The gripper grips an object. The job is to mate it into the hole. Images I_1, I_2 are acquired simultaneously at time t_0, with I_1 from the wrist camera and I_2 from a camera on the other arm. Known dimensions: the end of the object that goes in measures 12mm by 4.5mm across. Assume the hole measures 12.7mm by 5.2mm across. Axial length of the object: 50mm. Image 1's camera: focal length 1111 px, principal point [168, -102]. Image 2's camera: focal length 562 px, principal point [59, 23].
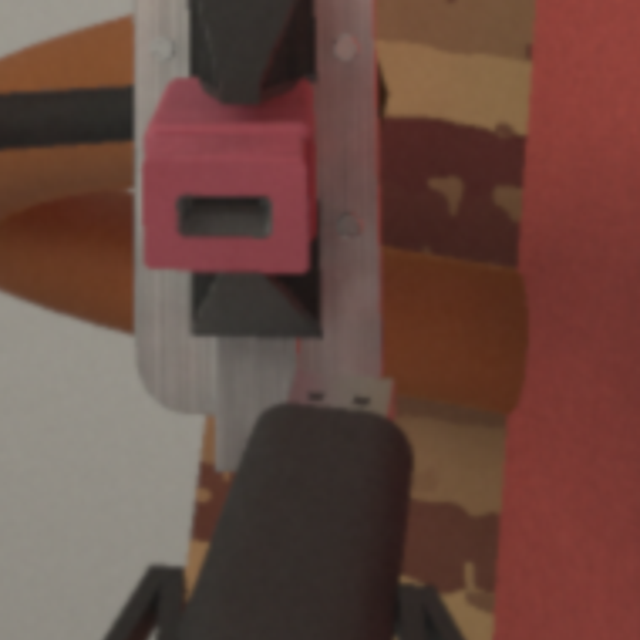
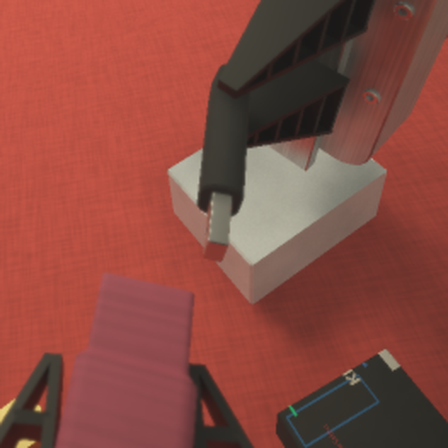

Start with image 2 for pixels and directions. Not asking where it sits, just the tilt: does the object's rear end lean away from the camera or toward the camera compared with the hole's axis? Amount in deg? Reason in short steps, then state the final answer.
Tip at [215, 252]
30 mm back along its center line: [225, 138]
If it were straight, that would be at [221, 148]
The difference has a component of 11.9 px toward the camera
At about 2.38 px/mm, that's 11.9 / 2.38 = 5.0 mm
Its rear end leans asin(5.0 / 30) = 10° that way, so its tip points away from the camera
=> 10° toward
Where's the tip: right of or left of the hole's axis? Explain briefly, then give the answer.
Tip at [215, 252], hole at [146, 311]
Gap along the axis ≈ 23.2 mm
Pushed straight in, it lands at [208, 360]
Its miss has a component of 67.7 px right
Scale that way ≈ 5.36 px/mm
Offset = 67.7 / 5.36 = 12.6 mm
=> right
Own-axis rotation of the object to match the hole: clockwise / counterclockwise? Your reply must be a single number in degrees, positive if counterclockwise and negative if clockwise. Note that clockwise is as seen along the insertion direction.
-1
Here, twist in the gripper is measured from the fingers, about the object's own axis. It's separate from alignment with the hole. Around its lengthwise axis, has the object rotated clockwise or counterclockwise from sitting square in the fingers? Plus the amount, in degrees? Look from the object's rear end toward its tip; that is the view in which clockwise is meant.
3° counterclockwise
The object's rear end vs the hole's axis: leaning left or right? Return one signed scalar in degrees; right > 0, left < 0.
1
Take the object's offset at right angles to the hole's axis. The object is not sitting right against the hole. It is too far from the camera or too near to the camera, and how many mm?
Too far from the camera, by 16.2 mm.
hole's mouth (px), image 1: [224, 216]
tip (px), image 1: [345, 391]
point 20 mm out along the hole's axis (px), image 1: [214, 274]
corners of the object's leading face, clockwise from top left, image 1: [295, 369], [394, 379], [396, 414], [297, 404]
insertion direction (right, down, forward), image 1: [0.11, -0.08, 0.99]
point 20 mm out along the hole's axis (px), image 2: [159, 216]
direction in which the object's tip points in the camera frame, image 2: [-0.25, 0.76, -0.60]
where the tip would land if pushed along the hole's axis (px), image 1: [338, 306]
